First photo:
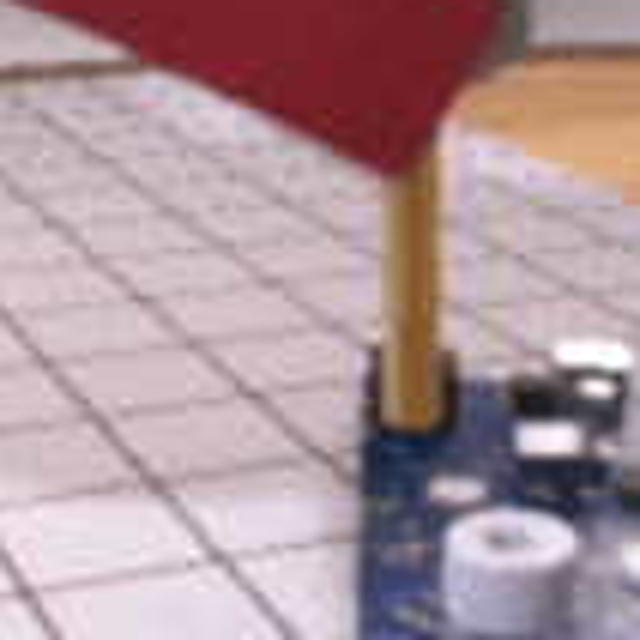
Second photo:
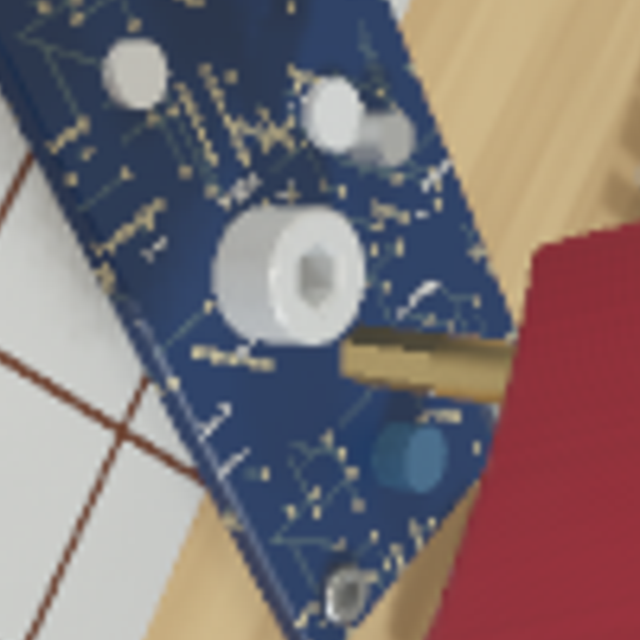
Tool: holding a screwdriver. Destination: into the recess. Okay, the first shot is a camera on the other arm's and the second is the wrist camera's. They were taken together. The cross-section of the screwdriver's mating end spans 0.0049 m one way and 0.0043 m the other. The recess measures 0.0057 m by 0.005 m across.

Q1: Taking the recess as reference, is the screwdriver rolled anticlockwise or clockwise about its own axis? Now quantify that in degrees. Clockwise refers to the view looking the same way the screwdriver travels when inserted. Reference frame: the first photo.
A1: Can't tell exactly from this view: probably between 9 deg clockwise and 21 deg anticlockwise. I'd look again from closer, or from another side.

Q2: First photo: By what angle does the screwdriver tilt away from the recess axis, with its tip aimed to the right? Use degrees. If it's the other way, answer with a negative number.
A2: 3

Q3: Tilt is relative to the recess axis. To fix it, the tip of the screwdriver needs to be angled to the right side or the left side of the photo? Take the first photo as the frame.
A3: It needs to be angled to the left side.

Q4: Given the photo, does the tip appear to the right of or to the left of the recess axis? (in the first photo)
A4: left

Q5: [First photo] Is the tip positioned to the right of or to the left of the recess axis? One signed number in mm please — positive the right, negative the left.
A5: -9
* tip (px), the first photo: (413, 421)
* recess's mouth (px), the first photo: (513, 537)
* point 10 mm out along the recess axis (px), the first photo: (521, 433)
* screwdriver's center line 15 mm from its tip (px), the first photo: (412, 254)
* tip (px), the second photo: (357, 353)
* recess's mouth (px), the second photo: (321, 276)
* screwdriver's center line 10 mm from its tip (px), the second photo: (450, 366)
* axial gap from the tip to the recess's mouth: 11 mm
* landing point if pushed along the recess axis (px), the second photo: (257, 344)
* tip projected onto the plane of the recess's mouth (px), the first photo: (407, 536)

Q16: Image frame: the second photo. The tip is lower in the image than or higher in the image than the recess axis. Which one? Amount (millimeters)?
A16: lower, 6 mm
